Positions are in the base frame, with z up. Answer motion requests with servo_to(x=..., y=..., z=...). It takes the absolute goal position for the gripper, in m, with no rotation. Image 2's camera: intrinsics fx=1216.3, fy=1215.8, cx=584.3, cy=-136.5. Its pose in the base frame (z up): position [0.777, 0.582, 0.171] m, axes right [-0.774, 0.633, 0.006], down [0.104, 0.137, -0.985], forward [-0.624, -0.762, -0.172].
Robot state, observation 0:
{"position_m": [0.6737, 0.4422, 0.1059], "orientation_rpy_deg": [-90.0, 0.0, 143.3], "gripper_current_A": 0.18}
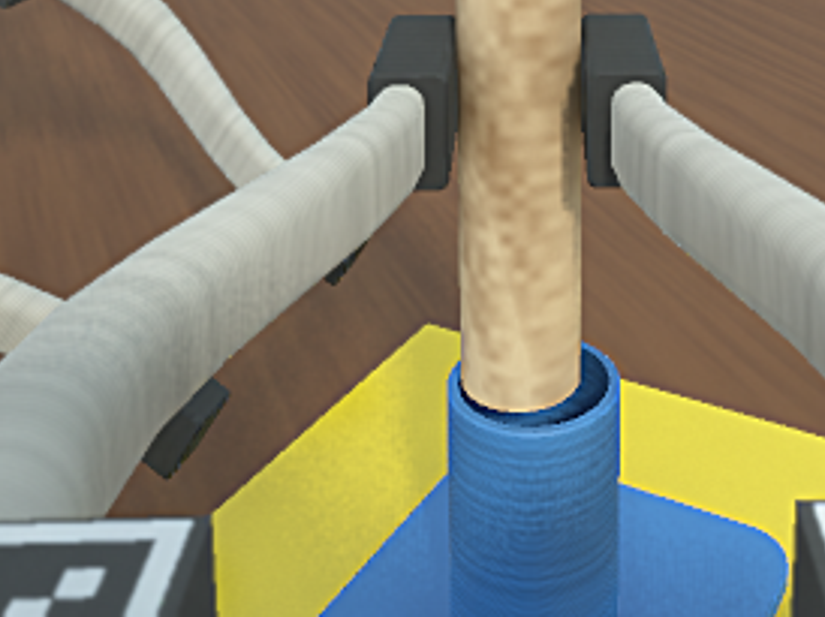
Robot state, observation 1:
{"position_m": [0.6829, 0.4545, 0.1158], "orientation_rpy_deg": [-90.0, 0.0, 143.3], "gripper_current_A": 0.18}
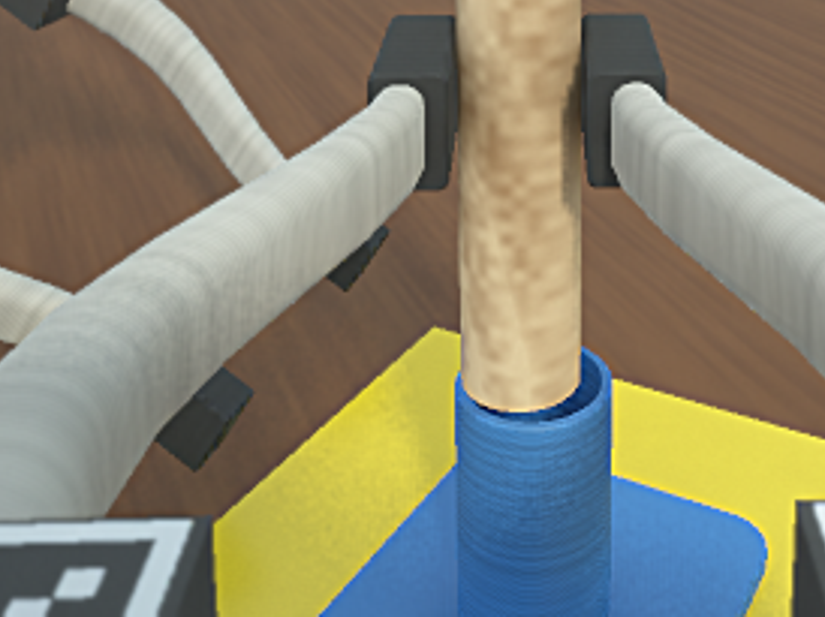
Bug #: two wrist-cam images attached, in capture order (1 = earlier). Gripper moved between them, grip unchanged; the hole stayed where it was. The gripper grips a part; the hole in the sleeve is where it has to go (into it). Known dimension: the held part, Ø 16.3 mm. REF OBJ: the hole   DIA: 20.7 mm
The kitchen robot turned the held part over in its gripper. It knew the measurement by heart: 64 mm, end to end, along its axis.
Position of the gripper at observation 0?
[0.6737, 0.4422, 0.1059]
